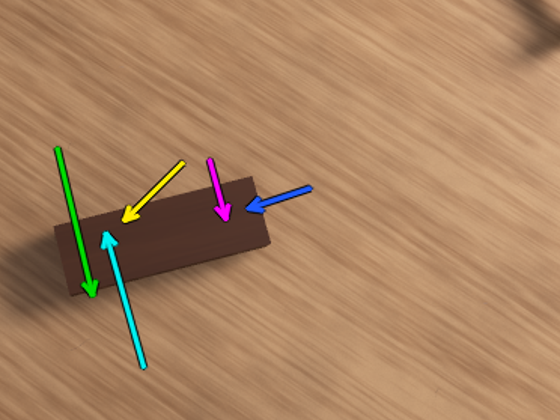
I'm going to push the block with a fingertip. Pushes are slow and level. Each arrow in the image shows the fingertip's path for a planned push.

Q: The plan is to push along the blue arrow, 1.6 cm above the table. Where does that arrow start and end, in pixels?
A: From [309, 188] to [248, 208]

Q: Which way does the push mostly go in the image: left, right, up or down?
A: left

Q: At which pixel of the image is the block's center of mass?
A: [161, 236]

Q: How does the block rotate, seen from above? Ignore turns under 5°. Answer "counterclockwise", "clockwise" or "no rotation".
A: no rotation
